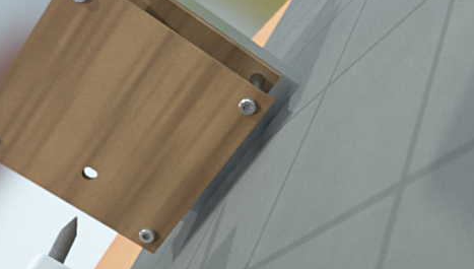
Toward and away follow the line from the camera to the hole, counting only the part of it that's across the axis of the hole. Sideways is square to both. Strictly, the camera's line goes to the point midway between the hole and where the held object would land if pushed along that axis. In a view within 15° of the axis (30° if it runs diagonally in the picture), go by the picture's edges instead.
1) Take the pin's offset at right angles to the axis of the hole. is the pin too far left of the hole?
no
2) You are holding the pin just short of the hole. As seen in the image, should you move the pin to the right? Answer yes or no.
No
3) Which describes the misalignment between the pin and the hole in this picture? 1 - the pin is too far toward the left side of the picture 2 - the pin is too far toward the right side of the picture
2
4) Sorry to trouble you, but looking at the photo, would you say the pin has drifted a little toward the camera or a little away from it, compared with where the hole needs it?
toward
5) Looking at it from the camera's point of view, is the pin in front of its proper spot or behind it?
front
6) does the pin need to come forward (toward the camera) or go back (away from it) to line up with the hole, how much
back, 9 mm
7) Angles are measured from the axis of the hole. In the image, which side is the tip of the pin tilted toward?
Left
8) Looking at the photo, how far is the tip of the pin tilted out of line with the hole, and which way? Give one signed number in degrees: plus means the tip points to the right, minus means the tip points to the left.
-7°
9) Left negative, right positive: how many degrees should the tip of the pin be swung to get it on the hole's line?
7°
